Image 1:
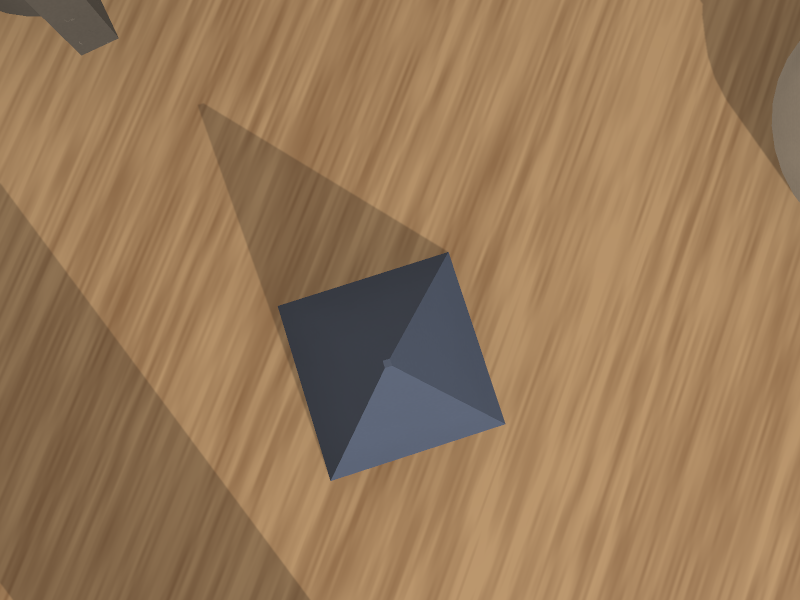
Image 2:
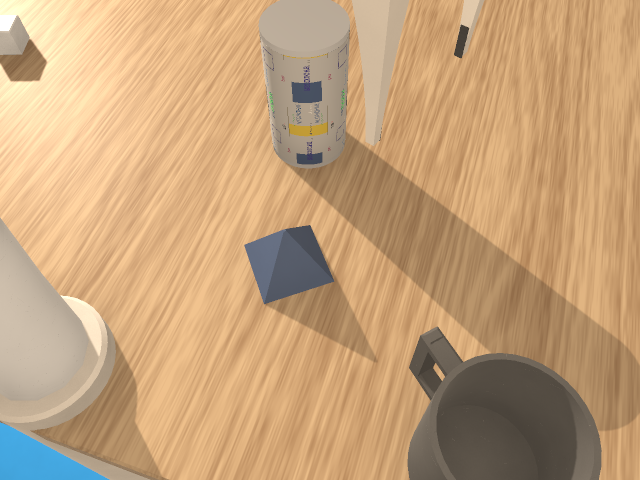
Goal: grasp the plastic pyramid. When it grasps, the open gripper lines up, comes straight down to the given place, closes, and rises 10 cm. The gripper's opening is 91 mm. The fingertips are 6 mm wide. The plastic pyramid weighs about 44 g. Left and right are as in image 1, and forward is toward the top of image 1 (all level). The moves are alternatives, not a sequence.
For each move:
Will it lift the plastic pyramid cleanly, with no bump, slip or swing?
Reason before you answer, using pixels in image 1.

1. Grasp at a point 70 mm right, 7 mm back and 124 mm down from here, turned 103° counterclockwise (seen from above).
Open fingertips: (189, 438) and (468, 586)
Their height above the table: 9 mm
Way in: clear.
Between the pads: nothing. They close 12 mm to the side of it.
Answer: No

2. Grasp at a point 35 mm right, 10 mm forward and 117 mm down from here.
Open fingertips: (88, 582) and (306, 331)
Their height above the table: 16 mm
Way in: a finger hits the plastic pyramid at (318, 327).
Answer: No
